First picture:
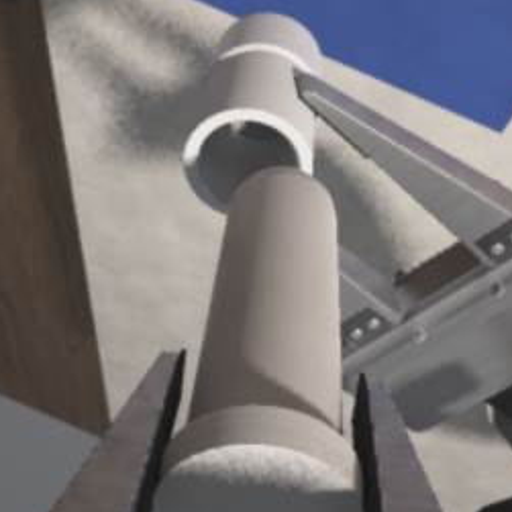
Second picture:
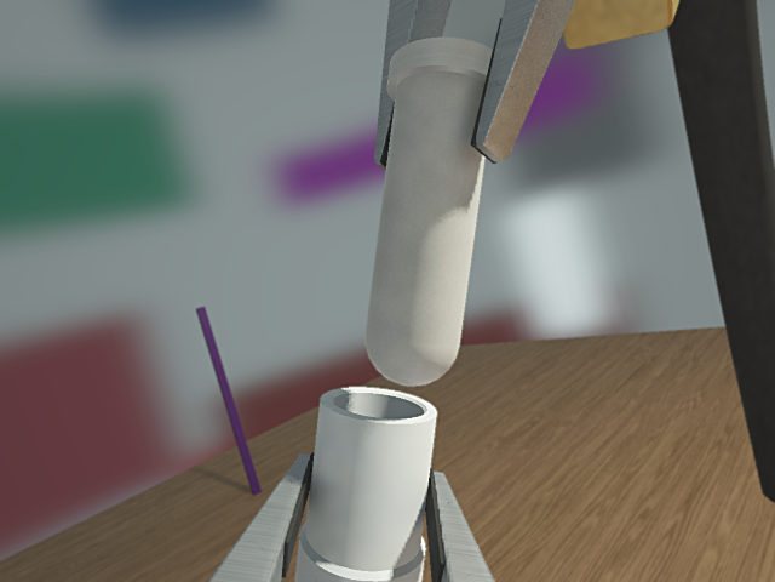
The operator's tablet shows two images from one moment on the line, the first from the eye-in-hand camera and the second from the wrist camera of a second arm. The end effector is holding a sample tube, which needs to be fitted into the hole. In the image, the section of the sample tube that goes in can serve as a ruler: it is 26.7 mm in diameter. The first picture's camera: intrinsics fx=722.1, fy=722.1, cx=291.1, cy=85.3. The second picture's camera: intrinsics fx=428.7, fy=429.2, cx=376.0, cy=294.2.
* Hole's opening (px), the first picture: (247, 167)
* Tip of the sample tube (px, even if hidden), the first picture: (284, 191)
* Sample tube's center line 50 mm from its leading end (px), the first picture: (272, 332)
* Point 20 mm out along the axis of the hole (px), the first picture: (238, 210)
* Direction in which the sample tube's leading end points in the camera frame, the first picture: [0.04, -0.43, 0.90]
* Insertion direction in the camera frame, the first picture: [0.05, -0.43, 0.90]
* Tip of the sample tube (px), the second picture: (406, 383)
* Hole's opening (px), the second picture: (378, 402)
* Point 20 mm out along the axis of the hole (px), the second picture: (386, 337)
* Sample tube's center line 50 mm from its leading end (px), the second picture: (429, 207)
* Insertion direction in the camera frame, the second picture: [-0.12, 0.99, 0.03]
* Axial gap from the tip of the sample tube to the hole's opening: 8.6 mm
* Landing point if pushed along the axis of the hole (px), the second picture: (402, 413)
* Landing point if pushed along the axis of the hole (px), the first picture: (285, 173)
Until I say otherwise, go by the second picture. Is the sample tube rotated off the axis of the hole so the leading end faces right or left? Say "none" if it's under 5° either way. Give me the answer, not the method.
none
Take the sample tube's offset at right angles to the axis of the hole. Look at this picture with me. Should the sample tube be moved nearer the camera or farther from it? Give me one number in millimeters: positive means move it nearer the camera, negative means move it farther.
-7.8 mm
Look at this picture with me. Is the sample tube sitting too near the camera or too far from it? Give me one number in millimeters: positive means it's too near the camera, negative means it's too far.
+7.8 mm
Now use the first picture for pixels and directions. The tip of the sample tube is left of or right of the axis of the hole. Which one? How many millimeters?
Right, 10.7 mm
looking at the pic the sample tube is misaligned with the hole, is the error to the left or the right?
to the right
